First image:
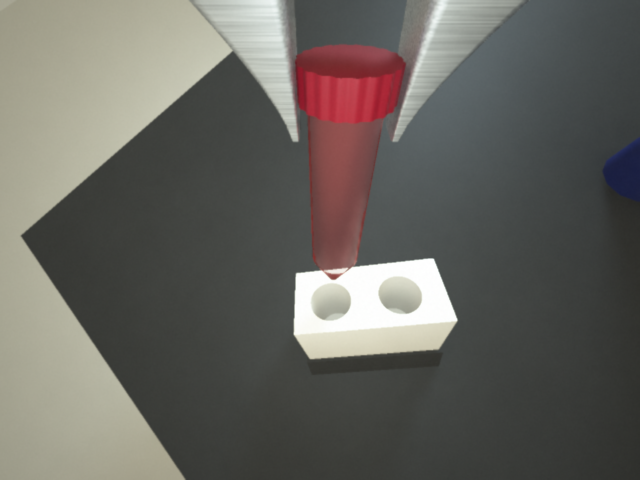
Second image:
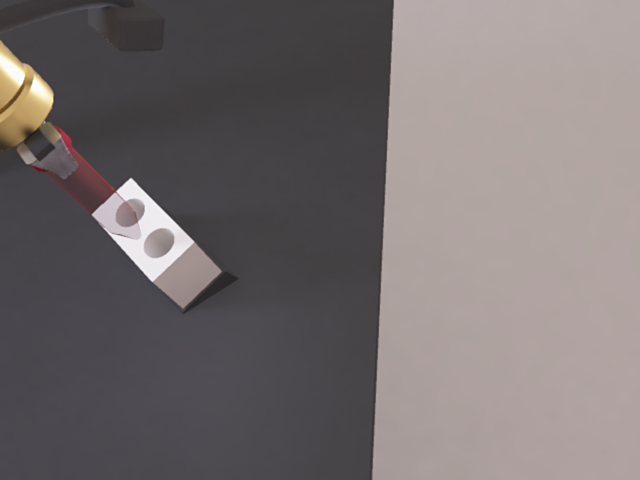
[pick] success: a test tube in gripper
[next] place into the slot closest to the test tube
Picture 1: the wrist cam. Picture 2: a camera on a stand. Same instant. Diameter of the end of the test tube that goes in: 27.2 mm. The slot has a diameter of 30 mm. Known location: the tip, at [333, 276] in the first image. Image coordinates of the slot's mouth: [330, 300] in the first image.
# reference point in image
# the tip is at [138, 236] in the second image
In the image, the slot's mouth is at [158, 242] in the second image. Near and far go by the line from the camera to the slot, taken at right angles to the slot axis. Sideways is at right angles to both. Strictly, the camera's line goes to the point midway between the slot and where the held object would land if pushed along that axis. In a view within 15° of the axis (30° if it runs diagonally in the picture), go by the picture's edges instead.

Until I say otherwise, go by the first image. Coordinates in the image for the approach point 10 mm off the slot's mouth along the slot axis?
[328, 294]
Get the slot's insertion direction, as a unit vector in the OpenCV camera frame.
[0.15, 0.63, 0.76]
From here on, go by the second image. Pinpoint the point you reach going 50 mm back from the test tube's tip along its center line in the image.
[103, 202]
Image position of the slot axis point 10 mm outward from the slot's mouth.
[153, 237]
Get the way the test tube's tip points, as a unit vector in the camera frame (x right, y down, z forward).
[0.39, 0.54, 0.75]
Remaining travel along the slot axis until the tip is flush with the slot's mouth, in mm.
19.0 mm
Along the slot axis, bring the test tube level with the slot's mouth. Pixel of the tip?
[148, 246]
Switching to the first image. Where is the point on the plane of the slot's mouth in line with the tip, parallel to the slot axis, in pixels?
[336, 289]
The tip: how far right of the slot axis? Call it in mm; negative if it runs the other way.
5.8
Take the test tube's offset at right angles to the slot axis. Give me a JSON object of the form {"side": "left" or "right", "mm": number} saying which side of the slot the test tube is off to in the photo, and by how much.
{"side": "right", "mm": 5.8}
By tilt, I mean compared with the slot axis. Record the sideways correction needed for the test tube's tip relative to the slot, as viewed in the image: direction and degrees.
Right, 9°
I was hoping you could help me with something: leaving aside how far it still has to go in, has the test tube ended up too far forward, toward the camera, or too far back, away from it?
back
